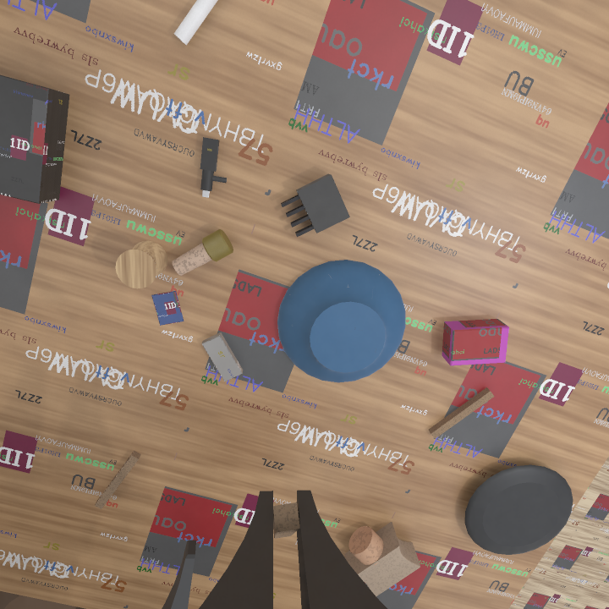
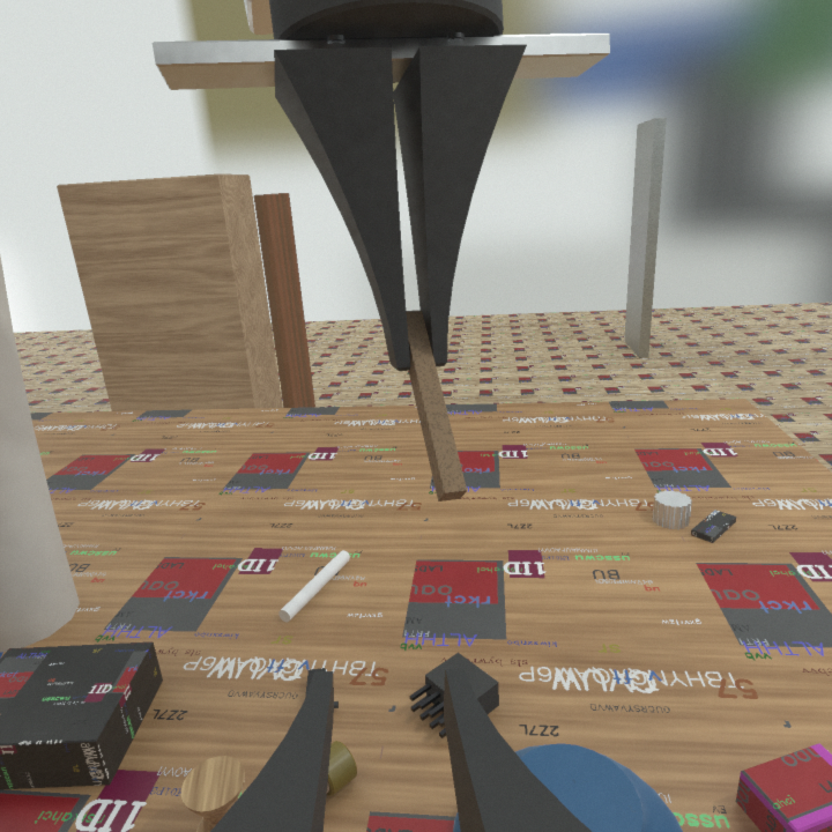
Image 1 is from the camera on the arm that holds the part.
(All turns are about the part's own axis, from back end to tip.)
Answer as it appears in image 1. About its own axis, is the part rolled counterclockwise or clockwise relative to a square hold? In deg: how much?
Counterclockwise, 7 degrees
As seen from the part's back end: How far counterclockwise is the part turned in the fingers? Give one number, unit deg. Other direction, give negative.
7
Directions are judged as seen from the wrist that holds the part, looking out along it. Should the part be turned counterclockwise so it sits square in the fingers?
No
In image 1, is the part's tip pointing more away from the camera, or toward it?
Away
